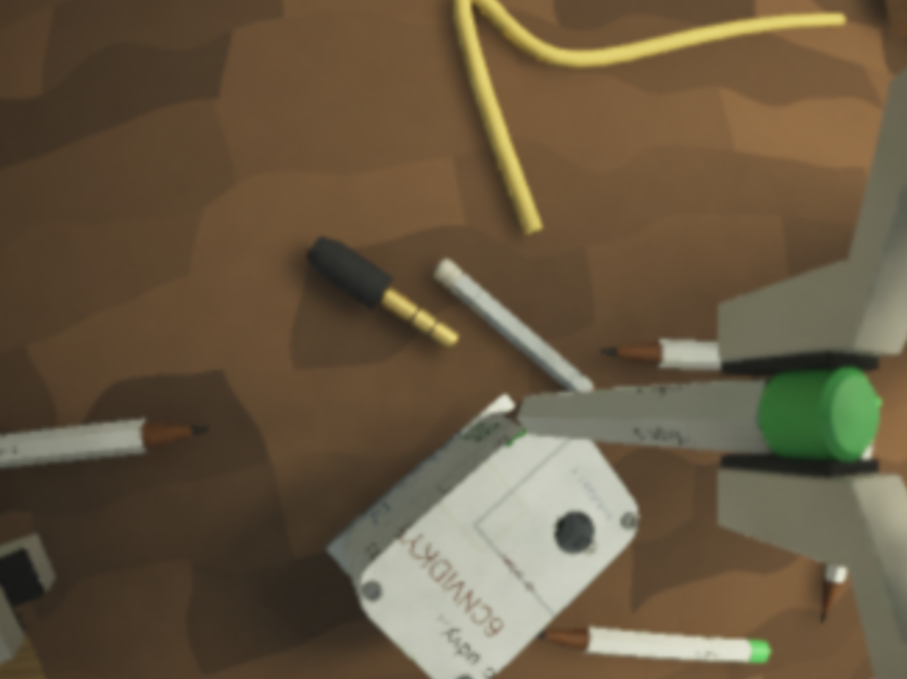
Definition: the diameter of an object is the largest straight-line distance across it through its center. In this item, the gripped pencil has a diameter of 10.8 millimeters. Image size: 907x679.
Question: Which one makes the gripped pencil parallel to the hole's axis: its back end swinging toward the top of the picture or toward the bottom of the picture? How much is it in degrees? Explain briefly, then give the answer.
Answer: Leading end at [505, 414]
50 mm back along its center line: [586, 414]
If it were straight, that would be at [586, 417]
The difference has a component of 3.0 px toward the top of the picture
At about 4.92 px/mm, that's 3.0 / 4.92 = 0.6 mm
Its back end leans asin(0.6 / 50) = 1° that way, so its leading end points toward the bottom of the picture
Answer: 1 degree down

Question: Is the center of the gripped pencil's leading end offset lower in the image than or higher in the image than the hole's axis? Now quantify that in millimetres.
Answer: 27.4 mm higher

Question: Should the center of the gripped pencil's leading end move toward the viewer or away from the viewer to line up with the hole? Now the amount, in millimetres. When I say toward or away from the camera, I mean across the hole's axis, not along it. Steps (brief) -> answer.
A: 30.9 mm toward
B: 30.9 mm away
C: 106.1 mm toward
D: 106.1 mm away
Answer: Leading end at [505, 414], hole at [575, 532]
Gap along the axis ≈ 1.6 mm
Pushed straight in, it lands at [503, 414]
Its miss has a component of 99.5 px toward the viewer
Scale that way ≈ 3.22 px/mm
Offset = 99.5 / 3.22 = 30.9 mm
Answer: B

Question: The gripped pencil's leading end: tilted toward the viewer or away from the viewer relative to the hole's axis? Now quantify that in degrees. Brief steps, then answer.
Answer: If it were straight, the gripped pencil would be seen about 19° from end-on
It's seen about 19° from end-on
Its back end leans 19 - 19 = 0°
Answer: 0 degrees

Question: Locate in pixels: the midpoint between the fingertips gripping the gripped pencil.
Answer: [745, 414]

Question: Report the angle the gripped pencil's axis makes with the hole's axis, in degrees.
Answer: 1
